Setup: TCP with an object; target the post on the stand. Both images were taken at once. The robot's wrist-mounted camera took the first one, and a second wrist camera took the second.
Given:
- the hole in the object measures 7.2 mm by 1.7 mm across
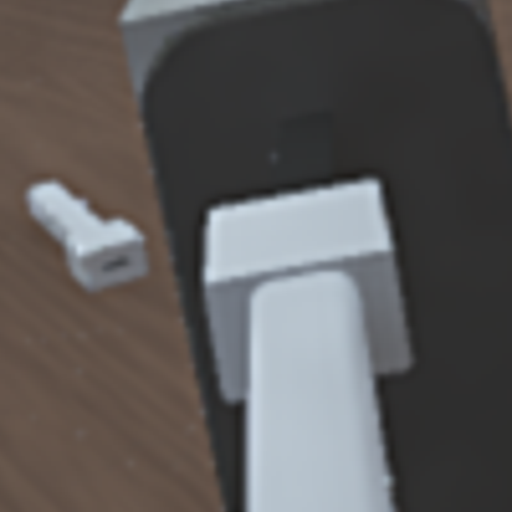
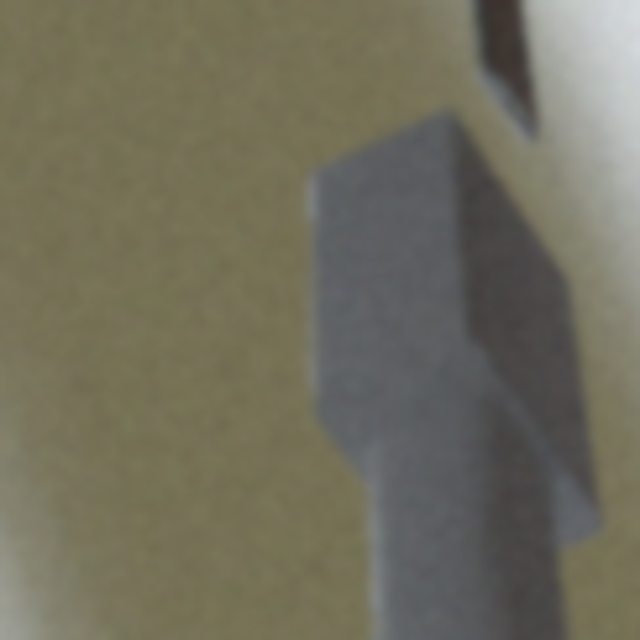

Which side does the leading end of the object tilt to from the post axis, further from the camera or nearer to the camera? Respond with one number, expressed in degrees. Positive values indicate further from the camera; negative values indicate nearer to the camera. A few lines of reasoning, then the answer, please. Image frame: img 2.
Leading end at (441, 228)
30 mm back along its center line: (470, 612)
If it were straight, that would be at (472, 628)
The difference has a component of 15.9 px nearer to the camera
At about 14.57 px/mm, that's 15.9 / 14.57 = 1.1 mm
Its back end leans asin(1.1 / 30) = 2° that way, so its leading end points further from the camera
Answer: 2
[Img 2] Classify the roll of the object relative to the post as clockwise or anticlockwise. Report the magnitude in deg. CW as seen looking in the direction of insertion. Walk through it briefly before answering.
Across its leading end, its midline runs from (369, 261) to (513, 195)
Matched to the post, that would run from (371, 263) to (512, 193)
So it's rolled about 2° clockwise
Answer: 2 deg clockwise
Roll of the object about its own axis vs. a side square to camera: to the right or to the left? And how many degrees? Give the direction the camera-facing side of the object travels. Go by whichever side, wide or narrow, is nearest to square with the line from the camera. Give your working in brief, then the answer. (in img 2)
Across its leading end, its midline runs from (369, 261) to (513, 195)
Square to the camera, that would run from (359, 234) to (523, 223)
So it's rolled about 25° to the left
Answer: 25 deg left
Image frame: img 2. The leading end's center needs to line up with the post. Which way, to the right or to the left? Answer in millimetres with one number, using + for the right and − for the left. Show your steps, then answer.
Leading end at (441, 228), post at (509, 108)
Gap along the axis ≈ 9.5 mm
Pushed straight on, it lands at (432, 126)
Its miss has a component of 78.4 px to the left
Scale that way ≈ 16.28 px/mm
Offset = 78.4 / 16.28 = 4.8 mm
Answer: 4.8
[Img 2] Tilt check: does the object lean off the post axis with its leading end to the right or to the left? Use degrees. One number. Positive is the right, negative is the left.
0
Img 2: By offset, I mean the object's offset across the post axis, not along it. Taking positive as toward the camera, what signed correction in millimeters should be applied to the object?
+0.8 mm
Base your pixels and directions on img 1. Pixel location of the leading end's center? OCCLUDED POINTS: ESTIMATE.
(302, 248)
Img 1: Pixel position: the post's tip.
(299, 270)
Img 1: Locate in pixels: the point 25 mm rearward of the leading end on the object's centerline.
(309, 348)
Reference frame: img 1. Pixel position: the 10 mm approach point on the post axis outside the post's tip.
(297, 305)
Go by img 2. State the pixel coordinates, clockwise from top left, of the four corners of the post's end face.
(475, 76), (491, 68), (544, 140), (528, 148)
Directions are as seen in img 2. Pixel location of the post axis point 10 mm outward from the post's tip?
(522, 216)
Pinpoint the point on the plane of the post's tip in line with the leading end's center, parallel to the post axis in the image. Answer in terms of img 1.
(303, 217)
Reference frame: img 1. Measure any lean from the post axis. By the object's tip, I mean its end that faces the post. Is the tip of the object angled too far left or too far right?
Too far left
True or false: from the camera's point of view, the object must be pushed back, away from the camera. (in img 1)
True
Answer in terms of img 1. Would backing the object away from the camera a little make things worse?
No
